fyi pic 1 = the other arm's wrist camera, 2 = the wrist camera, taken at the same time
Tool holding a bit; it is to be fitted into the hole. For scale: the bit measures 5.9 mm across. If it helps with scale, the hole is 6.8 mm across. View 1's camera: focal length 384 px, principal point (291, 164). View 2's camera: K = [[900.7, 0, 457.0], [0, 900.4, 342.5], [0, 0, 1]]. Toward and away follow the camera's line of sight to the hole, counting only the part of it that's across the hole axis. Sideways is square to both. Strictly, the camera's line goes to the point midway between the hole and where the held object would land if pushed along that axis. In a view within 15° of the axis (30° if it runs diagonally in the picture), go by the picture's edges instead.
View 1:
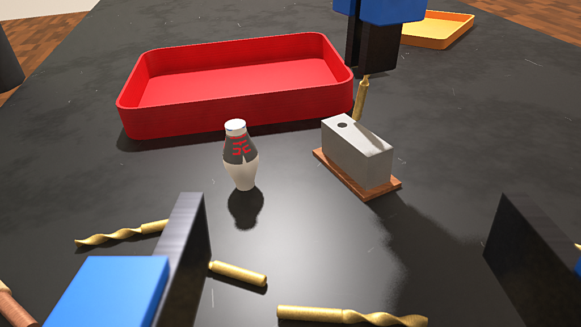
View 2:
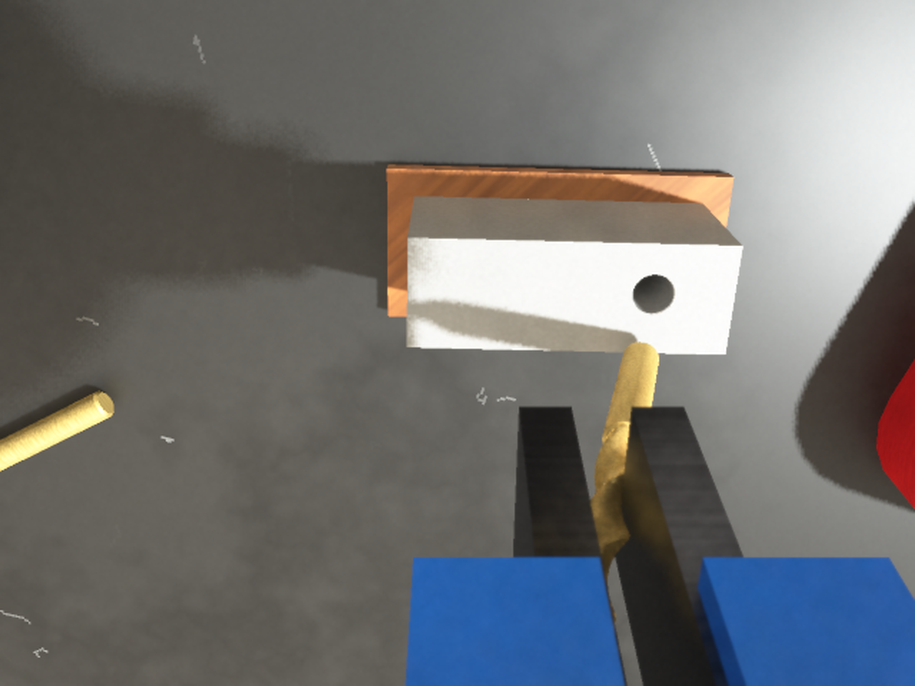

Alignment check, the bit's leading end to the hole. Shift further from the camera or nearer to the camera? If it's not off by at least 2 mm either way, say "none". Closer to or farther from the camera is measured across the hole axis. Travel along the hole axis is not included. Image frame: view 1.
Nearer

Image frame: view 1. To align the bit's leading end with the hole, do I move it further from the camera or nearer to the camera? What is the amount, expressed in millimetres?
Nearer, 4.6 mm

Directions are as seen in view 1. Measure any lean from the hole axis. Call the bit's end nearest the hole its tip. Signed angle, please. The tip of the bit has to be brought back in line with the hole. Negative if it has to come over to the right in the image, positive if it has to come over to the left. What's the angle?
-8°

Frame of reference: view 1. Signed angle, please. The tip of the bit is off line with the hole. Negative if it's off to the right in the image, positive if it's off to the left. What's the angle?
8°
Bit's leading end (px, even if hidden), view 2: (641, 356)
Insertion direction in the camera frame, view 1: [0.07, 0.81, 0.58]
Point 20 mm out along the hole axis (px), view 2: (681, 344)
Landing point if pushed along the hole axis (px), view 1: (355, 121)
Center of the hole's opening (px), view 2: (653, 294)
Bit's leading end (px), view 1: (356, 118)
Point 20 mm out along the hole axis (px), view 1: (342, 97)
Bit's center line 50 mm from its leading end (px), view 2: (605, 526)

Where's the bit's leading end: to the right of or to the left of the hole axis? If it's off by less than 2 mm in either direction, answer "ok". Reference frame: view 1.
Right

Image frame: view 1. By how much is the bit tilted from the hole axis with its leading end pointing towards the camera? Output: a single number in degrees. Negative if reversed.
-13
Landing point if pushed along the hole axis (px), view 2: (638, 350)
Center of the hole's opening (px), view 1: (342, 124)
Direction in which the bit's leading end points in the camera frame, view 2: [0.26, -0.38, 0.89]

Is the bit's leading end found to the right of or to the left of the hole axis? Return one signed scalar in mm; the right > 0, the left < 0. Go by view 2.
-6.2
